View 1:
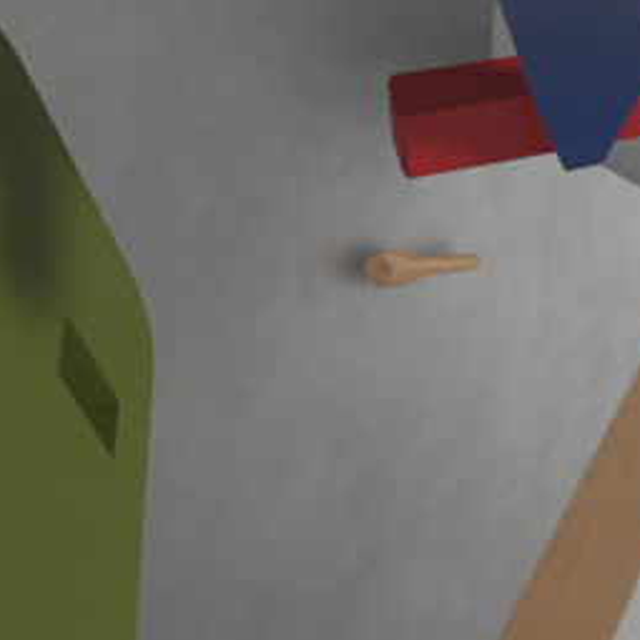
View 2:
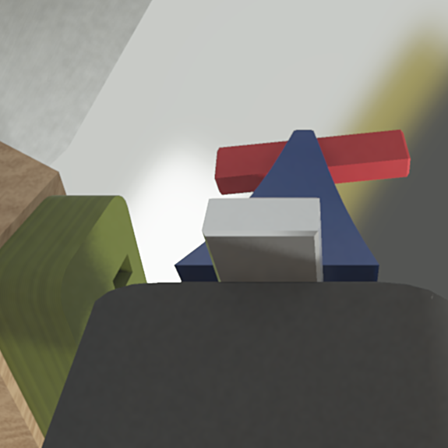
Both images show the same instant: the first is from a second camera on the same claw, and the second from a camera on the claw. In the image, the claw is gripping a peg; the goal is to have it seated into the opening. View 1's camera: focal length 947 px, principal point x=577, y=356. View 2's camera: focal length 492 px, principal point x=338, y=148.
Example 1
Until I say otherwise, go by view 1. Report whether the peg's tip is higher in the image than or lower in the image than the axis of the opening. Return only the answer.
Higher
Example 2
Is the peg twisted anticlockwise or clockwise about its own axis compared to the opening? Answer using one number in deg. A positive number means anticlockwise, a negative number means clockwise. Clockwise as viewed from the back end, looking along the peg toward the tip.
16
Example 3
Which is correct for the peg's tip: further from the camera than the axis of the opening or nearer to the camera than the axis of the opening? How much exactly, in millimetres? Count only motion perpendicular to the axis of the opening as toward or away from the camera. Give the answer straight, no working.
32 mm further
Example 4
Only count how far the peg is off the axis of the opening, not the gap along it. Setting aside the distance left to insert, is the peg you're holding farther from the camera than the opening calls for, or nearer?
Farther
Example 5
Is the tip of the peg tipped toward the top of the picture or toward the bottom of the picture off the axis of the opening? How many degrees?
1° up
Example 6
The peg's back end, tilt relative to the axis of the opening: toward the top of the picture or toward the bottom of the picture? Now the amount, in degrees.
1° down
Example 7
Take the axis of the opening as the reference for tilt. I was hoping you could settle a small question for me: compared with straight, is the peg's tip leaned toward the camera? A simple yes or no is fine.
Yes
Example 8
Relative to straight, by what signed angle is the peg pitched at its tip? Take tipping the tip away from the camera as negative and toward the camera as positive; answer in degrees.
+6°
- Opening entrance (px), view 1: x=90, y=387
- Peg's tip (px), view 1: x=394, y=129
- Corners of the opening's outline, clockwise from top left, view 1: x=66, y=313, x=119, y=401, x=113, y=459, x=56, y=372
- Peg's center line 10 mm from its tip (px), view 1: x=469, y=116
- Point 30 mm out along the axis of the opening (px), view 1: x=400, y=316
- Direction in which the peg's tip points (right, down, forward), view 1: [-0.94, 0.22, -0.24]
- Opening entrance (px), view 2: x=123, y=276
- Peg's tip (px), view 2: x=217, y=171
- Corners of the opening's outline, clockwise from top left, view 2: x=127, y=253, x=132, y=272, x=118, y=300, x=112, y=281
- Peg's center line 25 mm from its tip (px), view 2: x=306, y=162
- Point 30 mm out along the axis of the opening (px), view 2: x=218, y=276
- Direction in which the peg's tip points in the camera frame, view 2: [-0.99, 0.10, -0.04]
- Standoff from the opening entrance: 34 mm
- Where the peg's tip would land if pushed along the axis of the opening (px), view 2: x=96, y=171
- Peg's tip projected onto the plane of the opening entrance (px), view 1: x=123, y=184
